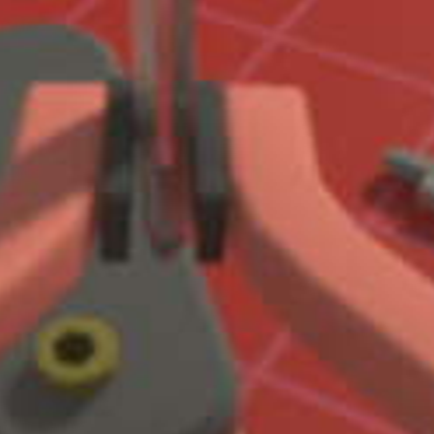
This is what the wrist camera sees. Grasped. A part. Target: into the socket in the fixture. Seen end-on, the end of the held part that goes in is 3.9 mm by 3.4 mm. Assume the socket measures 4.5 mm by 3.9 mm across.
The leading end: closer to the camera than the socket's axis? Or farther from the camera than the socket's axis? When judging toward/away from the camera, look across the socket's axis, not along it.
farther
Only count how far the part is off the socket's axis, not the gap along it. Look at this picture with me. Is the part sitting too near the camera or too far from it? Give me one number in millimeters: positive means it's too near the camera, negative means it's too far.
-2 mm
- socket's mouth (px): [74, 348]
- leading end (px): [165, 252]
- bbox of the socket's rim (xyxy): [51, 330, 96, 366]
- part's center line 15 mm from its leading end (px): [163, 136]
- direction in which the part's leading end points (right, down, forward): [0.00, 0.70, 0.72]
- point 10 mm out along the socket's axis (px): [68, 280]
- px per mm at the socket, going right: 10.8
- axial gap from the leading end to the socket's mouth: 11 mm
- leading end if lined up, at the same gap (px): [67, 274]
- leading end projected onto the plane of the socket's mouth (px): [167, 326]
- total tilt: 0.4°
